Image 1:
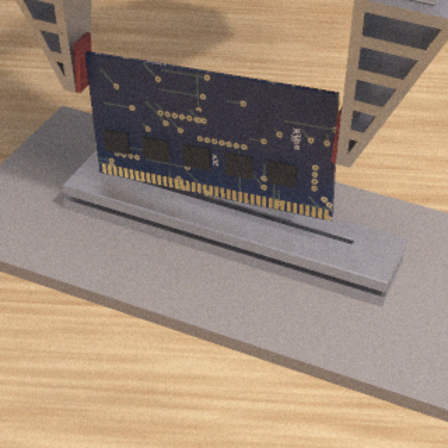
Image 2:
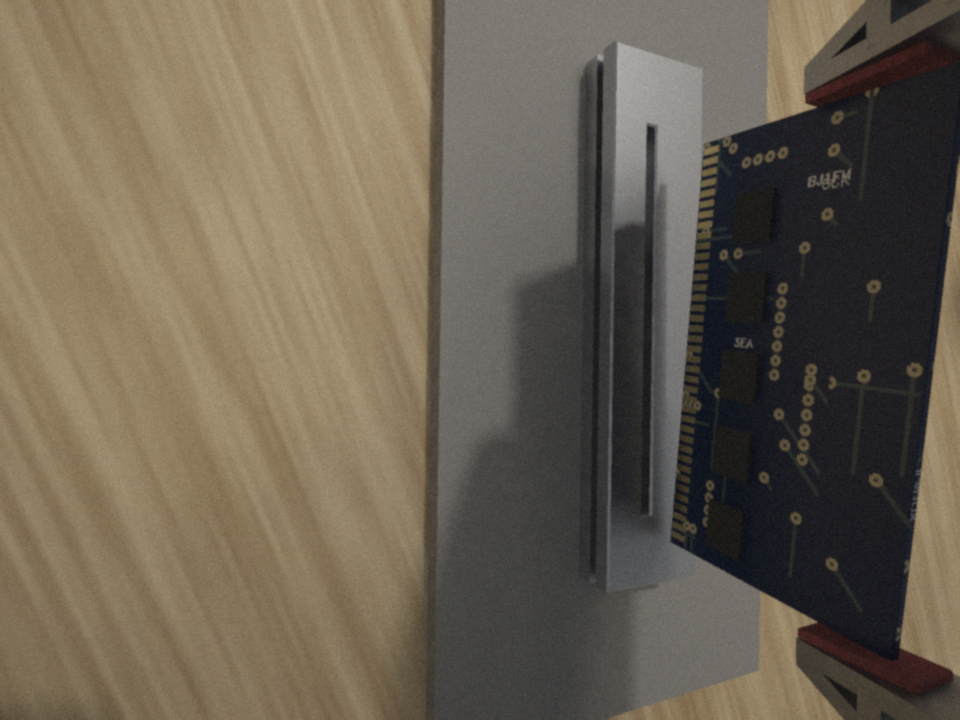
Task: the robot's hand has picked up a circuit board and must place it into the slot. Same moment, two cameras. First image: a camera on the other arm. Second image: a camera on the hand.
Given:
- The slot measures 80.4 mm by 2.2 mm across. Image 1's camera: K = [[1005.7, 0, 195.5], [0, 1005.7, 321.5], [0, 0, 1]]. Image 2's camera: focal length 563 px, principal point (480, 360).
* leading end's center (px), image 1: (211, 195)
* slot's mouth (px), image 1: (233, 206)
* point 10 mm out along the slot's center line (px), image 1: (235, 181)
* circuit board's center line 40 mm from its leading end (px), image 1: (206, 79)
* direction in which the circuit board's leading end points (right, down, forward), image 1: [0.05, 0.76, 0.65]
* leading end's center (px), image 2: (688, 348)
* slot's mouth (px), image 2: (649, 320)
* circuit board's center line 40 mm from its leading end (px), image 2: (908, 372)
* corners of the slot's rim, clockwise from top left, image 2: (647, 130), (656, 132), (650, 508), (642, 509)
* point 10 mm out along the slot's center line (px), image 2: (685, 317)
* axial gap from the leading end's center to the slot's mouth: 5.9 mm
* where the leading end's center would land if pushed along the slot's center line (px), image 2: (667, 349)
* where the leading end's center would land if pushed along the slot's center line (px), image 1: (210, 210)

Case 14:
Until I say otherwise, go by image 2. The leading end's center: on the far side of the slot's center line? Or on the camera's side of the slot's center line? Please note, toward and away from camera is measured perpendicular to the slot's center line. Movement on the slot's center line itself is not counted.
far side

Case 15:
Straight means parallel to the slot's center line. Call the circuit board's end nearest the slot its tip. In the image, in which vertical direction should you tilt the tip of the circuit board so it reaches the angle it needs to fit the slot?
Down

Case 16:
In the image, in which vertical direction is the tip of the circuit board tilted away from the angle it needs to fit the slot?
Up

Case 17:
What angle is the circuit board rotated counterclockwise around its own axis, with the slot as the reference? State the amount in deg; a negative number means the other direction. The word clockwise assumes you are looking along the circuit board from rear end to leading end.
0

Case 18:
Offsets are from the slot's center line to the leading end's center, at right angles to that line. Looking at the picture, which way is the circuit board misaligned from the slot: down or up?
Down

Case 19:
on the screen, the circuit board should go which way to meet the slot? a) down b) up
b

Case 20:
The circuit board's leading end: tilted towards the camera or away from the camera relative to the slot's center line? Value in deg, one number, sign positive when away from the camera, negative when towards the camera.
+1
